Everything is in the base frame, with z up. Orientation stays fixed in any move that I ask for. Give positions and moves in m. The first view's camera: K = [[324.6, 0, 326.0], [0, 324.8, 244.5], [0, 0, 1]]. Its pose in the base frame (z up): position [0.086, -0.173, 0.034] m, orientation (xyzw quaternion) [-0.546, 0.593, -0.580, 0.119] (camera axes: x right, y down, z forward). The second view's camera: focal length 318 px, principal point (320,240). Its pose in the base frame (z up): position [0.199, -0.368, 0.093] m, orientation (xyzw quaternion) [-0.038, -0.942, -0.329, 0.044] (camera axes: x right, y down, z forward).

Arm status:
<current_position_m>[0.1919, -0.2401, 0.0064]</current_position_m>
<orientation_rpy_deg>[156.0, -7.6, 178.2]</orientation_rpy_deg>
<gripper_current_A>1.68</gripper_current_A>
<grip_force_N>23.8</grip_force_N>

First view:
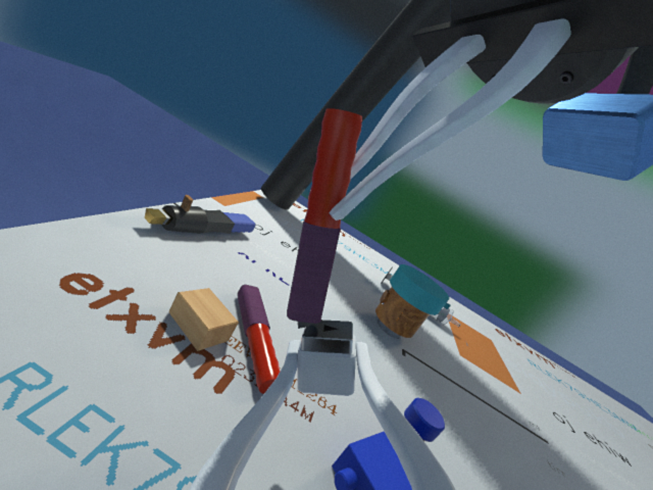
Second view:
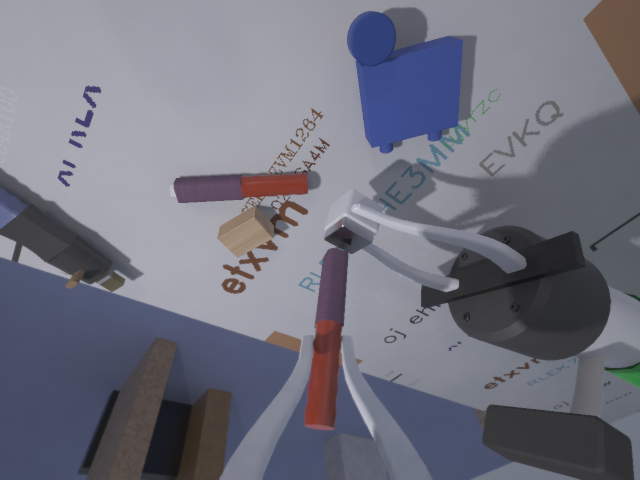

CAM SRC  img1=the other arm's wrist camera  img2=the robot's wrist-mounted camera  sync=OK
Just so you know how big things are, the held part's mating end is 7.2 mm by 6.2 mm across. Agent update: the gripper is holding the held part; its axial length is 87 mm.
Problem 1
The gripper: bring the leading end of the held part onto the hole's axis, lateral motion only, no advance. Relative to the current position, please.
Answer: [-0.0051, -0.0089, 0.0056]
